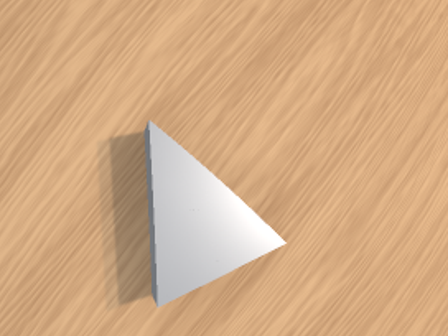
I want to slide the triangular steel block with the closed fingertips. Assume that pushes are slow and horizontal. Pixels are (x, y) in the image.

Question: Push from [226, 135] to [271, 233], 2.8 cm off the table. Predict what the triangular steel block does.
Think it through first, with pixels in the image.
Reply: In the image, it goes mostly down.
The center of mass is at [194, 222]. Projected to the push's height, it's at [198, 223].
The push's line passes right of the center of mass.
Pushing down, right of the center of mass, turns it clockwise.
Answer: It slides, and turns clockwise by about 10° (seen from above).
